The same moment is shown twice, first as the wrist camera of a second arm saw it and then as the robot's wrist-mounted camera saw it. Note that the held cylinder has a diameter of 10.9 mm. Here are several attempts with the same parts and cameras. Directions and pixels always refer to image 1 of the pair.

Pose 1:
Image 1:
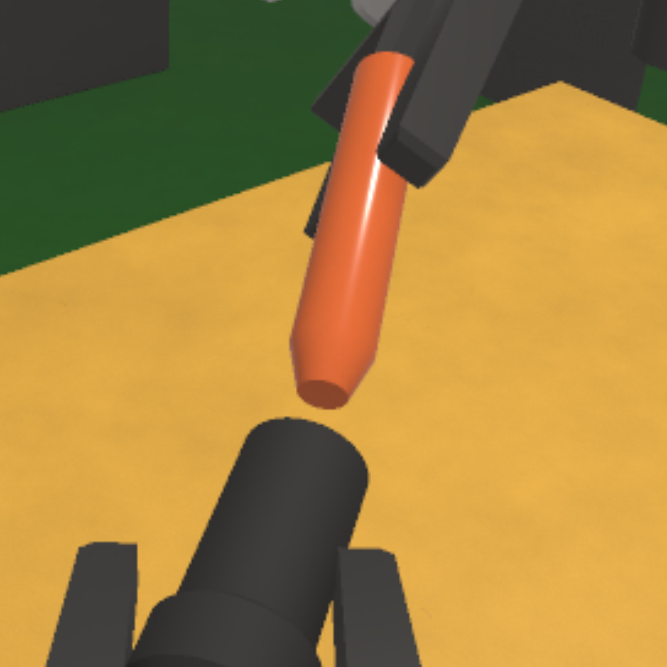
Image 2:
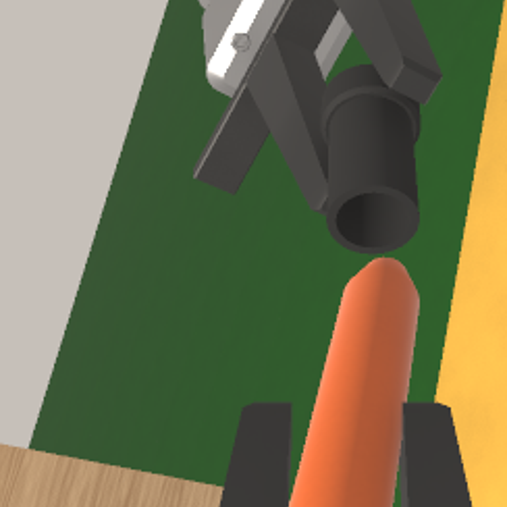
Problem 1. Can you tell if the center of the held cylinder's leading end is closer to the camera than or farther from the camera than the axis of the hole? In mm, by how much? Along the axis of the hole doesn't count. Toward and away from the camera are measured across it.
farther, 1.4 mm
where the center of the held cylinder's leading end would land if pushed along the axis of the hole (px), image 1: (293, 470)
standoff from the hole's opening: 12.4 mm

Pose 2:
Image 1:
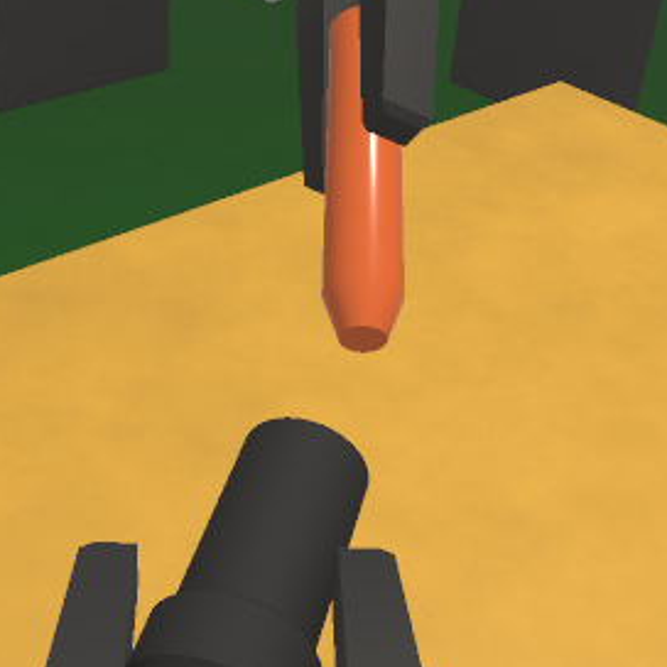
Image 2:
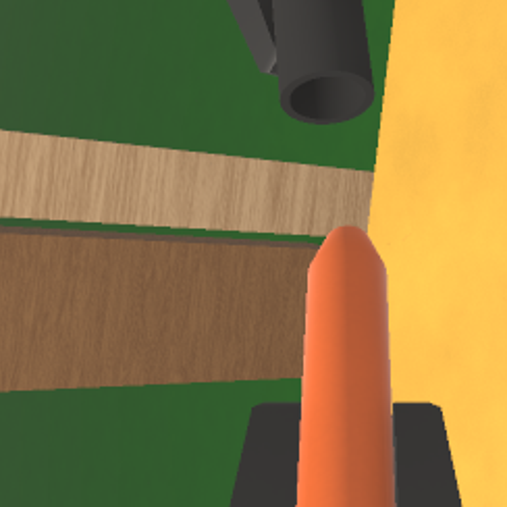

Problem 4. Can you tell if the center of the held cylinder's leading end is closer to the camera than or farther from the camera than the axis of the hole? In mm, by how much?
farther, 1.3 mm
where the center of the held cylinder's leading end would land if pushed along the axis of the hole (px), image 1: (312, 476)
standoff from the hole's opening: 23.8 mm

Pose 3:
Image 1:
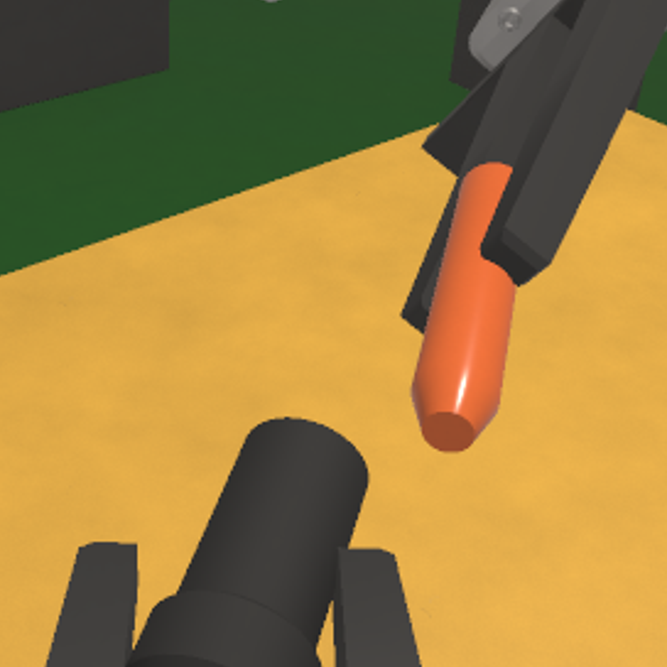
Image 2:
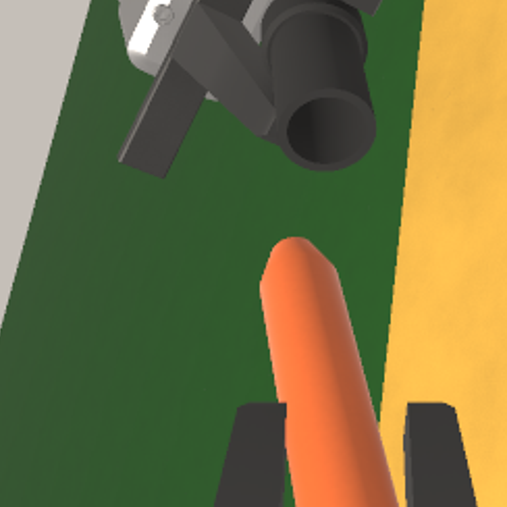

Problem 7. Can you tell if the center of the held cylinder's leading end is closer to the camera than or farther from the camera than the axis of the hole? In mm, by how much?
0.0 mm
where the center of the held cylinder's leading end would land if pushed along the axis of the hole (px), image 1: (428, 508)
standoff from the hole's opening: 11.8 mm

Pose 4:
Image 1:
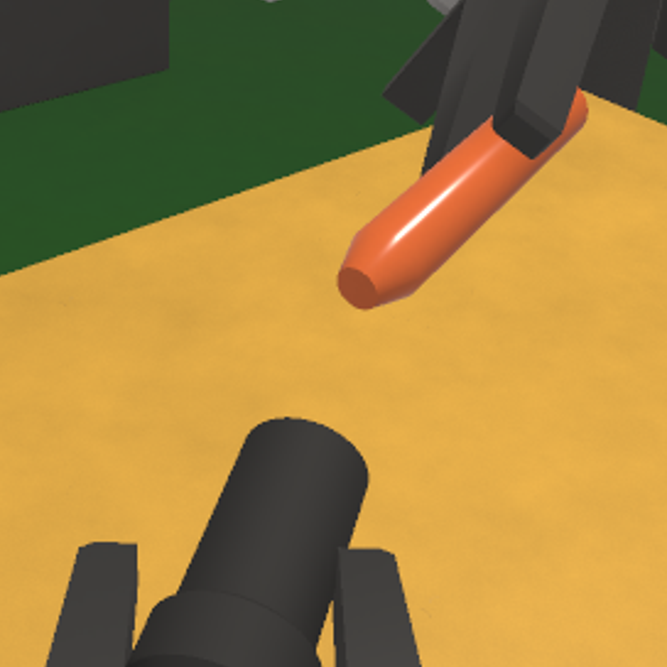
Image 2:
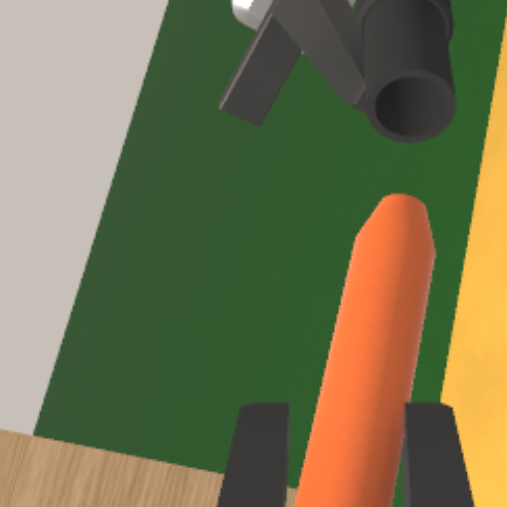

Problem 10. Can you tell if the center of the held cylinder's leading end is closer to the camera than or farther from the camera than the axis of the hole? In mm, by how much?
closer, 3.2 mm
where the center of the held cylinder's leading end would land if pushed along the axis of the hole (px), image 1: (296, 441)
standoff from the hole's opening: 27.3 mm

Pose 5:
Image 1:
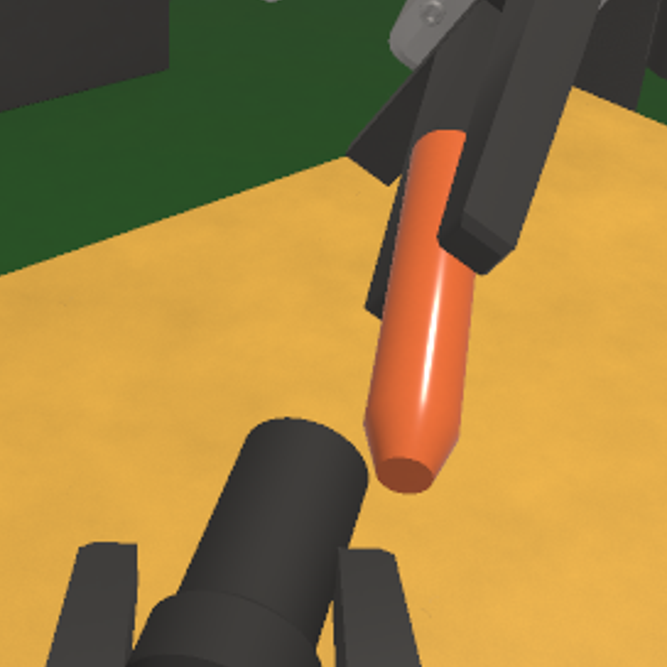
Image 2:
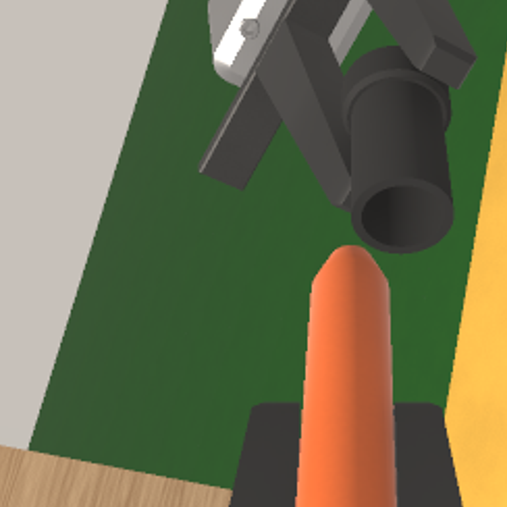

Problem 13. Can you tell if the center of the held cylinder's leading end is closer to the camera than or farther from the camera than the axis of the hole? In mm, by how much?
closer, 3.3 mm
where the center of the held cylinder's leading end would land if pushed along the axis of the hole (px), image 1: (403, 479)
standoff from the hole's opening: 0.6 mm

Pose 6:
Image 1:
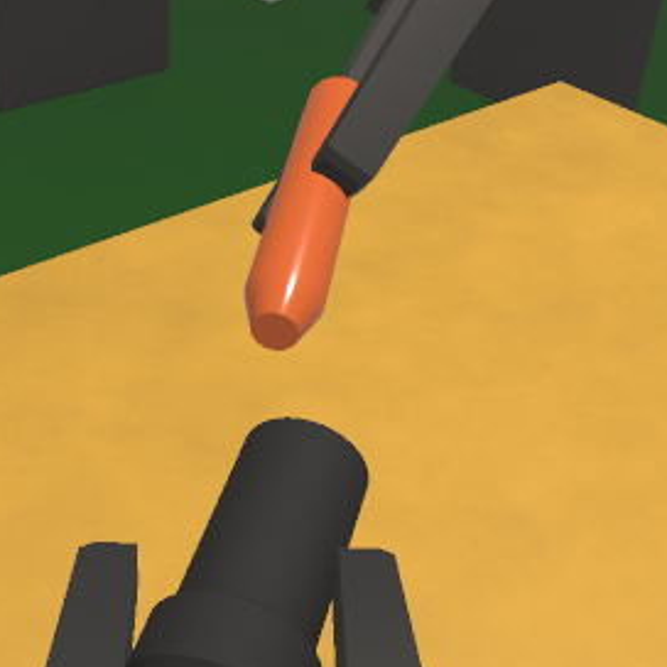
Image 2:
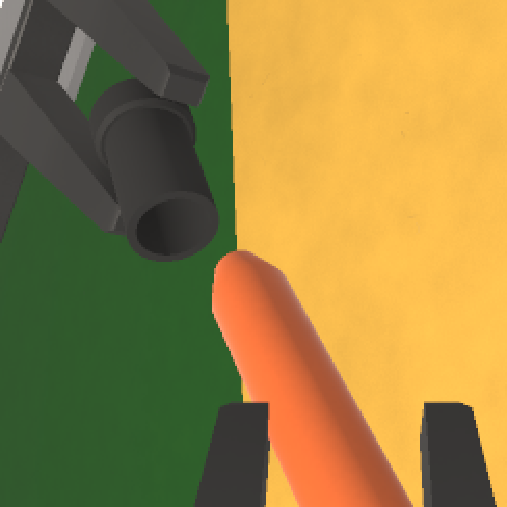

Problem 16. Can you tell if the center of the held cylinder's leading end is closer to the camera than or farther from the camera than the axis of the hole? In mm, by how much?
farther, 2.9 mm
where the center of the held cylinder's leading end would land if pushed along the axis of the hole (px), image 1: (220, 447)
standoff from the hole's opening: 20.5 mm
